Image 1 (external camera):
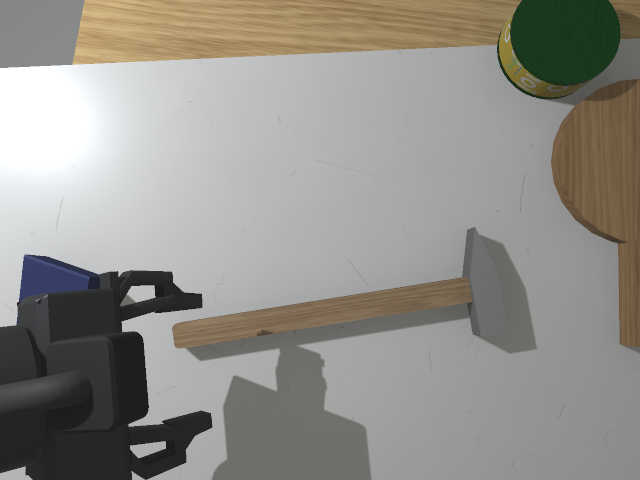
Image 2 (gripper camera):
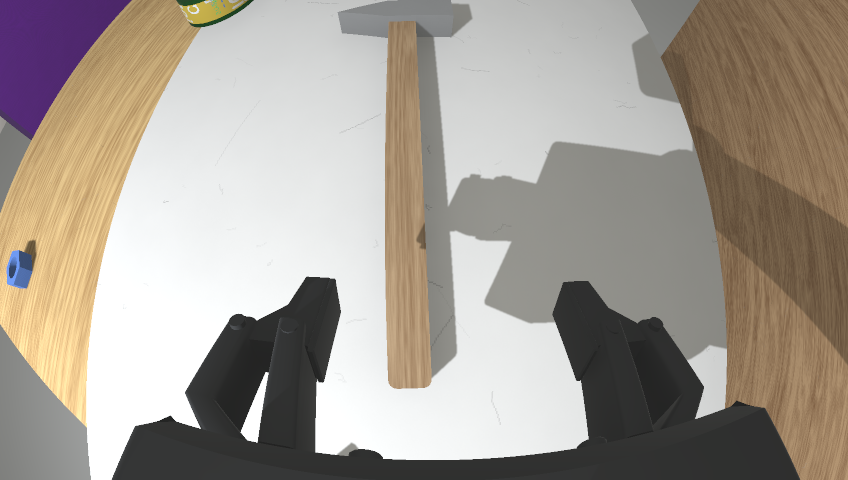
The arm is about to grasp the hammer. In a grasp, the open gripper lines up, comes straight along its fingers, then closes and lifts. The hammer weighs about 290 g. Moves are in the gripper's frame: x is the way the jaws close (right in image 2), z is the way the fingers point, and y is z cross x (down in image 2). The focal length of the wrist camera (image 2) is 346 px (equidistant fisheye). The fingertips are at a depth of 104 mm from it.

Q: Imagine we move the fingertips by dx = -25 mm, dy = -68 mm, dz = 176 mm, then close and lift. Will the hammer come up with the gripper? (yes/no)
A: yes

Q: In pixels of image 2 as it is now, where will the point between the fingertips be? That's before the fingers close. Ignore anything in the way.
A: (402, 47)

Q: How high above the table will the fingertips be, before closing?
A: 10 mm

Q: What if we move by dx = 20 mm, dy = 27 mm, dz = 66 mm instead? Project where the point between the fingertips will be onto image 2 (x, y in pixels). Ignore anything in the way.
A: (478, 250)

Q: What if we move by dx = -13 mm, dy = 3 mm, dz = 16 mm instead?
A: (410, 272)

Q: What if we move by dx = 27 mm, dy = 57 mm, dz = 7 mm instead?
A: (501, 383)

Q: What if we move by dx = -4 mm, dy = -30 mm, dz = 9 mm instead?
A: (441, 196)

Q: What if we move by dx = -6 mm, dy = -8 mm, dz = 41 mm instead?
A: (431, 211)

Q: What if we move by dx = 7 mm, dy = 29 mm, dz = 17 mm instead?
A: (460, 324)

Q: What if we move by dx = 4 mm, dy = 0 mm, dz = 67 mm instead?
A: (449, 200)

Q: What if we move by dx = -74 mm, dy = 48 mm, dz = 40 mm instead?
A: (290, 309)
